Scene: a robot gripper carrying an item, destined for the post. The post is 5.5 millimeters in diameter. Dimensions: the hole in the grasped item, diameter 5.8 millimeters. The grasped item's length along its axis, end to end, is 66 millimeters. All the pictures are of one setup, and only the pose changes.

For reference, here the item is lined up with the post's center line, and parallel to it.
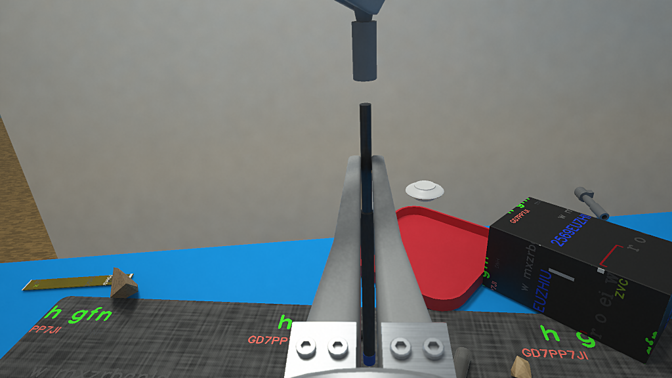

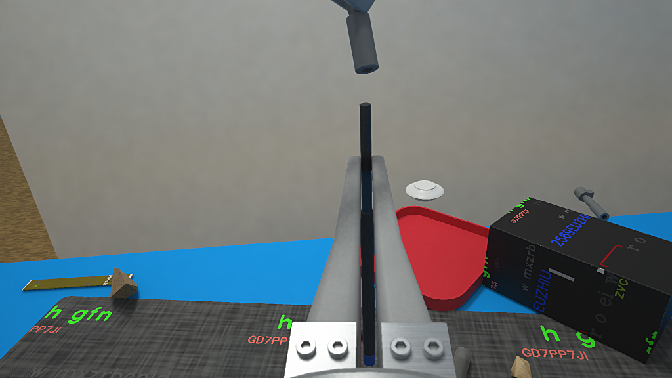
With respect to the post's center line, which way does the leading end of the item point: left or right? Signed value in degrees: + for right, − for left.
9.1

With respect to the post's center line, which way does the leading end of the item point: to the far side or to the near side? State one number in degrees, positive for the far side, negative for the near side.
-28.7

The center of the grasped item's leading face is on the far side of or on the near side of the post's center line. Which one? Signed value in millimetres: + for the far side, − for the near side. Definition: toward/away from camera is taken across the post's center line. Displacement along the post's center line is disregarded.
0.3
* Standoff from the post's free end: 15.5 mm

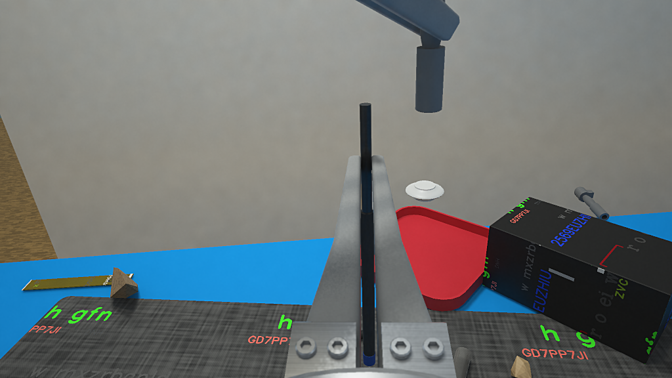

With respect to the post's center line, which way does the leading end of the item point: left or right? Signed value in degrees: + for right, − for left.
0.5

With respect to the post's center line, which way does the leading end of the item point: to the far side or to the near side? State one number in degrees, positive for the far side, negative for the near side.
0.6

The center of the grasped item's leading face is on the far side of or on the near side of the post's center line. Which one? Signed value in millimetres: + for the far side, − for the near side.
-21.3
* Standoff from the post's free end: 3.0 mm

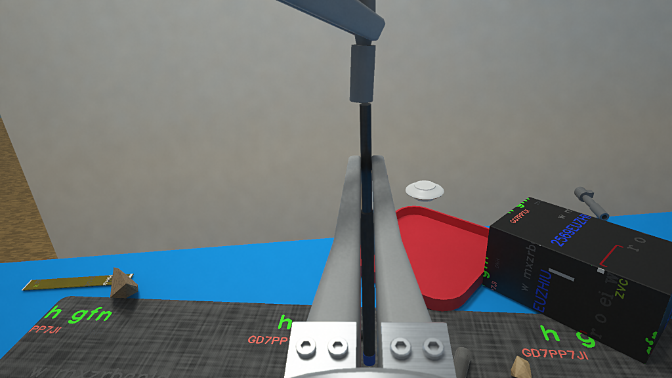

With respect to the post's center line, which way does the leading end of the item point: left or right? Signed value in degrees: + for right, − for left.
-3.5

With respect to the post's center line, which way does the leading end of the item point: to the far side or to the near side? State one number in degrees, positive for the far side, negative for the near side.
-4.3

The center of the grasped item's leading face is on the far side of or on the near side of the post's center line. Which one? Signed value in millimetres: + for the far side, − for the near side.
-0.8
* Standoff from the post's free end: 1.7 mm

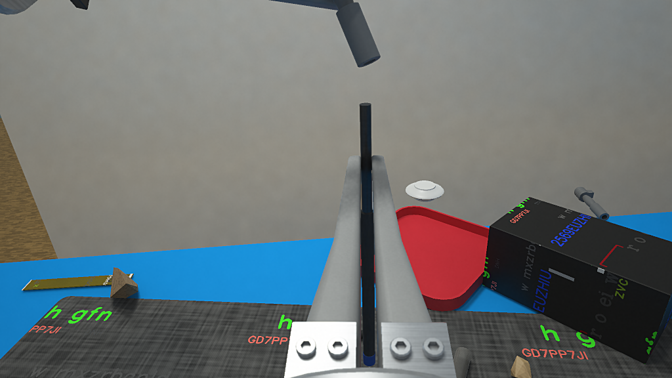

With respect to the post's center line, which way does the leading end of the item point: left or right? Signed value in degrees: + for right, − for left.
22.0

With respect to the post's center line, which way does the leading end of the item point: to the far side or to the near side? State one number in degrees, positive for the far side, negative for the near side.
-19.8

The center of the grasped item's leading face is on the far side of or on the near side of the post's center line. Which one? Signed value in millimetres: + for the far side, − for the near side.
-4.6
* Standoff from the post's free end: 19.6 mm

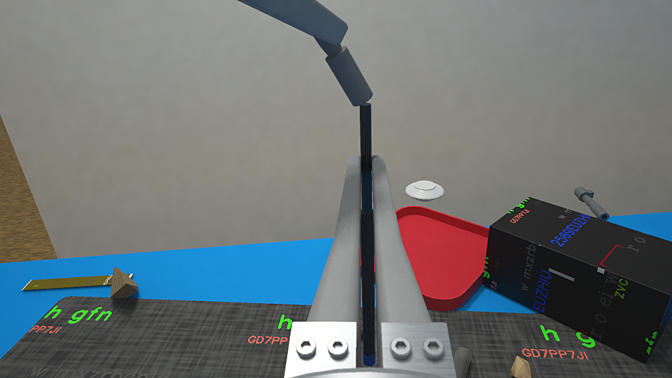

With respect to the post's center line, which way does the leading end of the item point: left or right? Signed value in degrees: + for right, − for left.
27.5

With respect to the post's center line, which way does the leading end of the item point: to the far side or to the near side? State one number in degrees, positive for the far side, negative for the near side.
9.7

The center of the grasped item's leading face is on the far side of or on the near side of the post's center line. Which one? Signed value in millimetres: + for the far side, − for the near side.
-1.8
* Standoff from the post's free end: 2.6 mm

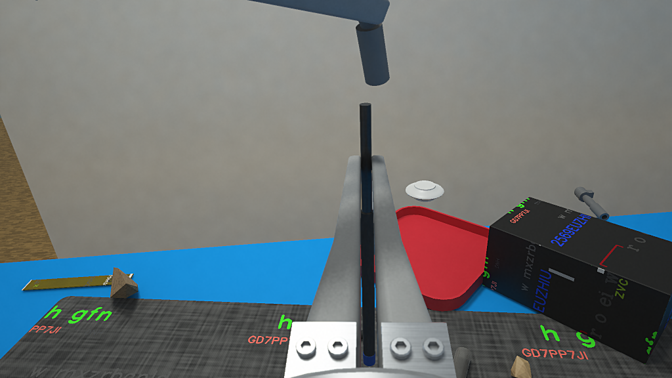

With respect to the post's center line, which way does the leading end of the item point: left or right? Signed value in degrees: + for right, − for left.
8.2

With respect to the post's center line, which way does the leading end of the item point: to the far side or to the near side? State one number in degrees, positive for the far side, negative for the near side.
17.8

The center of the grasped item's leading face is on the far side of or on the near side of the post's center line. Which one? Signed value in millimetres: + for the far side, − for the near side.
-6.2
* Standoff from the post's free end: 12.3 mm

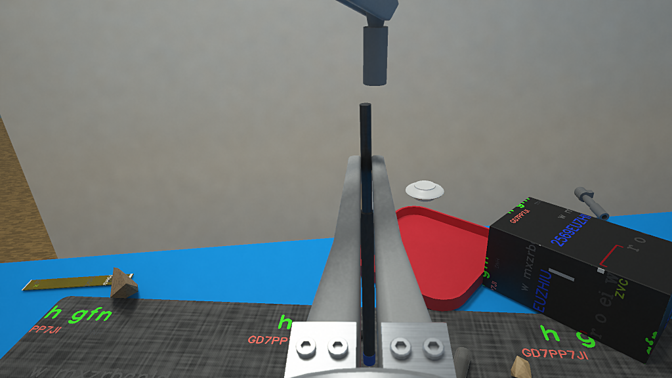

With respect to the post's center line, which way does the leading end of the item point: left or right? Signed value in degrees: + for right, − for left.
-1.4

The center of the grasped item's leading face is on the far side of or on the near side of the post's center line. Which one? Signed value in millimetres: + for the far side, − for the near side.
1.6
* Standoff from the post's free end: 9.0 mm
